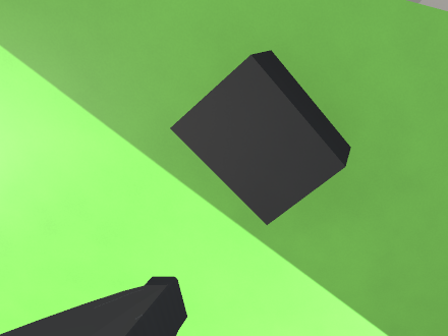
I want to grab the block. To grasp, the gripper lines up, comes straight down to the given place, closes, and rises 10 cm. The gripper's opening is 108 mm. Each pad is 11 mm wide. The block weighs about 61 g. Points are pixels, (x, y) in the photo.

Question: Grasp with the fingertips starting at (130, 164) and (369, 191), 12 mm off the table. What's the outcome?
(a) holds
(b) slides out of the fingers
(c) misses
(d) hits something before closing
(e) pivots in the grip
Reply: b
